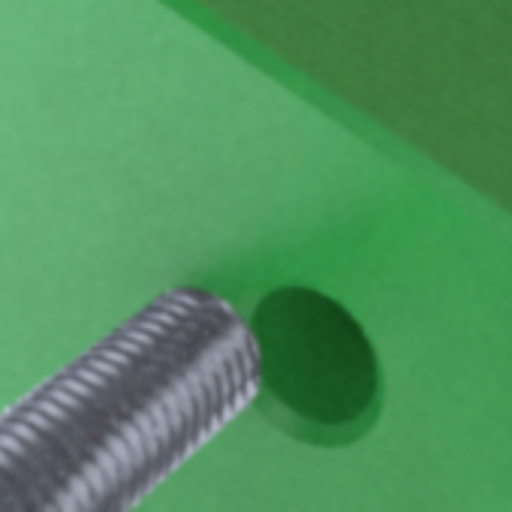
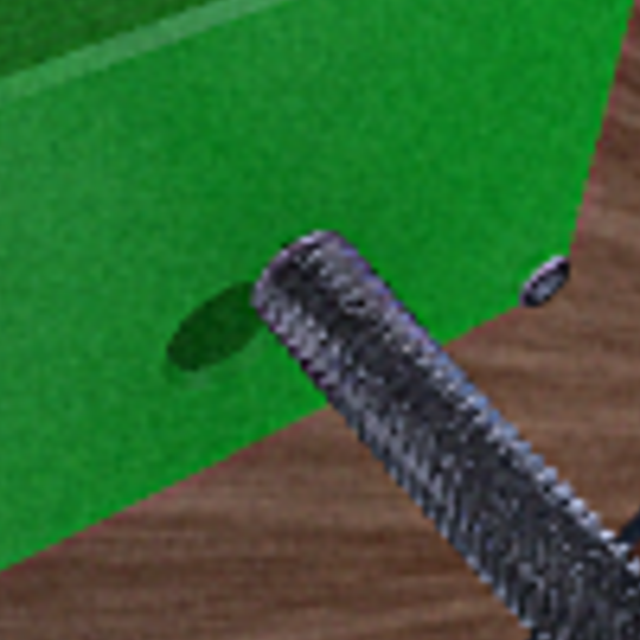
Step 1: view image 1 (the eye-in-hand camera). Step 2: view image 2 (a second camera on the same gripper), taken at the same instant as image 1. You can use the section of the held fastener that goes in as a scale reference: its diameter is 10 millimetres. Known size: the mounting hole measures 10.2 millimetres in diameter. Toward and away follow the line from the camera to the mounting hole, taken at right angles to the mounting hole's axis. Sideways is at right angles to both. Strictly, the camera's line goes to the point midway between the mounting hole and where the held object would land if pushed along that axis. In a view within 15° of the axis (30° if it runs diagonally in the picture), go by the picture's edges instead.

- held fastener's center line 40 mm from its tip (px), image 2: (620, 635)
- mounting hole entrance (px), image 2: (227, 335)
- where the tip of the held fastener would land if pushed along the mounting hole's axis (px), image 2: (297, 270)
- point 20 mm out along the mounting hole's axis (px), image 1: (151, 497)
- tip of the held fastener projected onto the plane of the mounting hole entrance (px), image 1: (206, 346)
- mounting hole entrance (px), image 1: (303, 362)
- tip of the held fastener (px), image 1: (205, 347)
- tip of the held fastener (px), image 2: (298, 271)
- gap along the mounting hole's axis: 0.2 mm
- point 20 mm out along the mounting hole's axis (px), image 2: (370, 514)

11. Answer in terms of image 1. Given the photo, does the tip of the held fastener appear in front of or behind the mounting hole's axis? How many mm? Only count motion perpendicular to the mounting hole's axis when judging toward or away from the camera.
behind, 6.3 mm

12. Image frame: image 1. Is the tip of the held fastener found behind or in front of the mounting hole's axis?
behind

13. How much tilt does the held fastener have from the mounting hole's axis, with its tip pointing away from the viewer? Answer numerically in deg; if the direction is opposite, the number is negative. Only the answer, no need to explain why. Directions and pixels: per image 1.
0.0
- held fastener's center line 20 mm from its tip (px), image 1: (47, 475)

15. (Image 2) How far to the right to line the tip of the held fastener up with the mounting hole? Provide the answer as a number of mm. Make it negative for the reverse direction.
-8.0

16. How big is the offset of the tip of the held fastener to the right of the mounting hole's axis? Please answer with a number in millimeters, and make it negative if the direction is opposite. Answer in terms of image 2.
8.0
